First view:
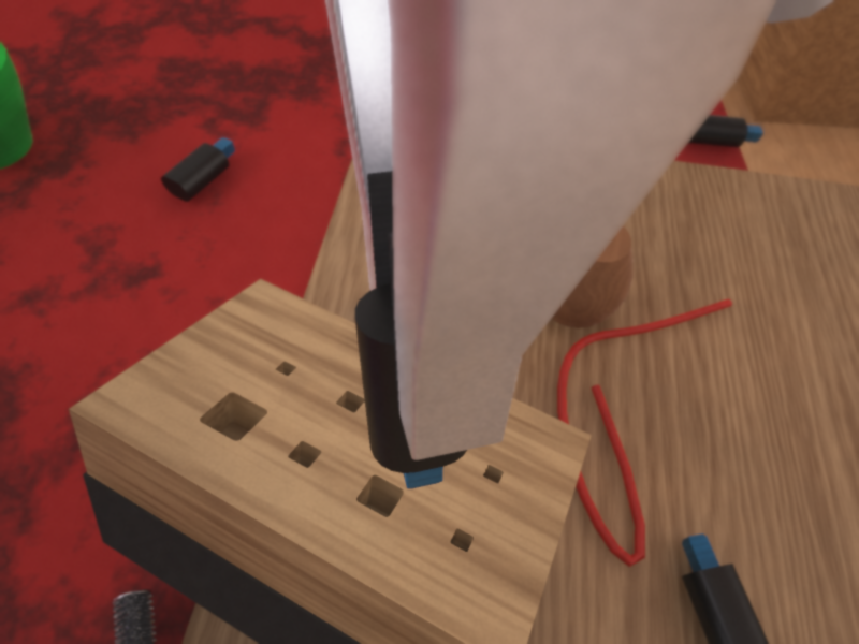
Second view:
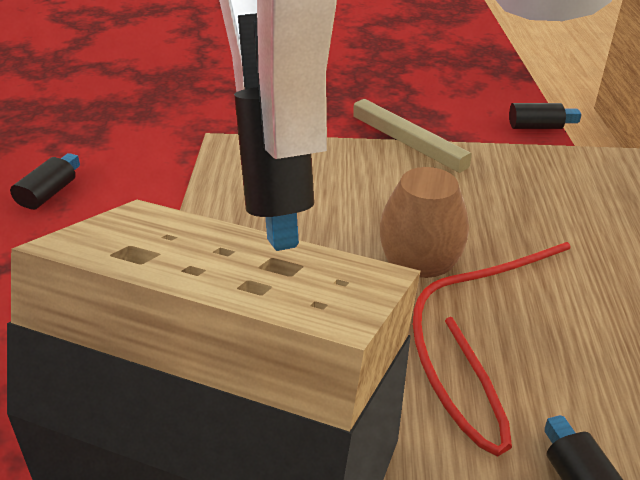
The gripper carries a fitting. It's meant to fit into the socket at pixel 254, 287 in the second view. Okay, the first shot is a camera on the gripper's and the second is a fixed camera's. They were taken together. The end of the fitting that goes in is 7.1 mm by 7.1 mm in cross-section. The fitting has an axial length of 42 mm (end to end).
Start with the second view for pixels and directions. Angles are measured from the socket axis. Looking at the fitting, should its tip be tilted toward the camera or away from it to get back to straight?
toward

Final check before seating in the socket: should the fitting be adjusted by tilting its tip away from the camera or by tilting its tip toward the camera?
It should be adjusted by tilting its tip 4° toward the camera.

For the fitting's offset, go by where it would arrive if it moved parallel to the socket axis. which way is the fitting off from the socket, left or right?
right

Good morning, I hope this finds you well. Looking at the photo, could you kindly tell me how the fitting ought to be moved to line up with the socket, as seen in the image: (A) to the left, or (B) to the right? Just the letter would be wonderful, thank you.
A

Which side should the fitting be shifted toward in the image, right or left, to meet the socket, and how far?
Left, 6.4 mm

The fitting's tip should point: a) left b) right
a

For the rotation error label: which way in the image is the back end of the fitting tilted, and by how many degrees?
Left, 11°

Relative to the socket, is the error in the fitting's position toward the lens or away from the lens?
Toward the lens

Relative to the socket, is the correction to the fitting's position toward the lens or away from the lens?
Away from the lens
